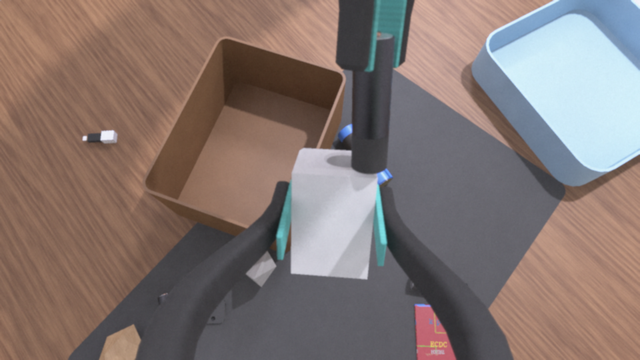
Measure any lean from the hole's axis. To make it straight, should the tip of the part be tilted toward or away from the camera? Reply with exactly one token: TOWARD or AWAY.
TOWARD
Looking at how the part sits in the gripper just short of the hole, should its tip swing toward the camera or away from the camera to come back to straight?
Its tip should swing 5° toward the camera.
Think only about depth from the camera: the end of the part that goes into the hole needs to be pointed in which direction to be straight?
Toward the camera
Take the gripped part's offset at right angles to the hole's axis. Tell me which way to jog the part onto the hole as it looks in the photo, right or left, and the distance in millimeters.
Left, 9.9 millimeters
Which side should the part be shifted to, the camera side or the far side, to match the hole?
The far side, 8.2 mm.
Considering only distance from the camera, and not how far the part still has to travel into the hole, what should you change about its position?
Move it farther from the camera
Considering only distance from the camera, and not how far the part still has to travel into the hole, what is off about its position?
It is too close to the camera
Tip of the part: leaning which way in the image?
Right
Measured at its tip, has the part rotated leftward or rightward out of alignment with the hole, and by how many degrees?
Rightward, 3°
